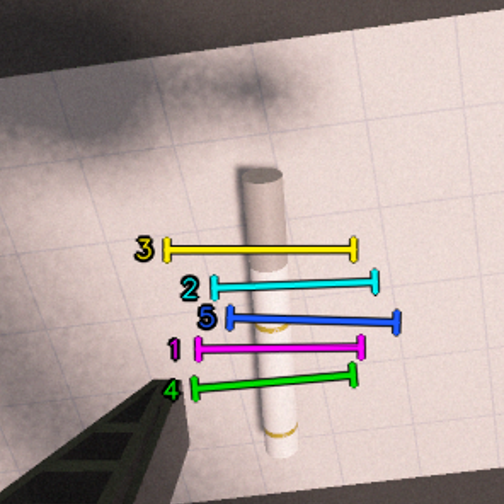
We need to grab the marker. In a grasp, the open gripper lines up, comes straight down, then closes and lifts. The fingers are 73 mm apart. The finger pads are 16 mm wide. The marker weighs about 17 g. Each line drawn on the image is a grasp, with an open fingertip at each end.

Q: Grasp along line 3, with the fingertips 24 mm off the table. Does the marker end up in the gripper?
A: No.
